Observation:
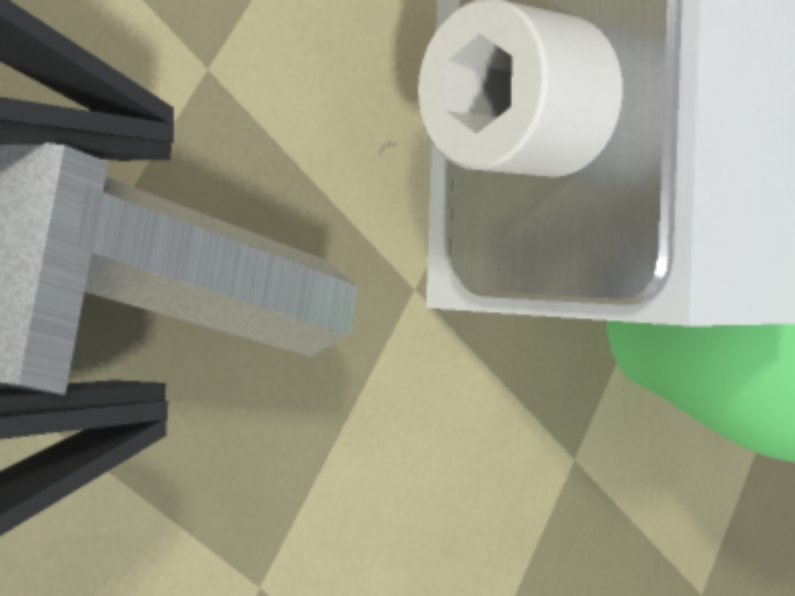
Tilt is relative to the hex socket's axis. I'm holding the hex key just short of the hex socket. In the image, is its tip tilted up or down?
Down
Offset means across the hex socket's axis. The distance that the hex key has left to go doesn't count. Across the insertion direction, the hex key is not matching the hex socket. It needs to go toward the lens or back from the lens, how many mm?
Toward the lens, 9 mm.
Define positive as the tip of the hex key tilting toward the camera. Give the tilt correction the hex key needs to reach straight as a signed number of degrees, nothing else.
10
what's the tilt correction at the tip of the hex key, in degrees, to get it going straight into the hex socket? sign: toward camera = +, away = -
+10°
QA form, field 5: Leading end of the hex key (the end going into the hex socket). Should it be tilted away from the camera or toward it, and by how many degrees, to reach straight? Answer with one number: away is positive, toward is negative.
-10°
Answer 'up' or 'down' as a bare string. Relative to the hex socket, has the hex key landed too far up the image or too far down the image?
down
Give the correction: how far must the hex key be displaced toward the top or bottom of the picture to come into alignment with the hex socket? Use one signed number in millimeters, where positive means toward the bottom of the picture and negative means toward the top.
-24 mm
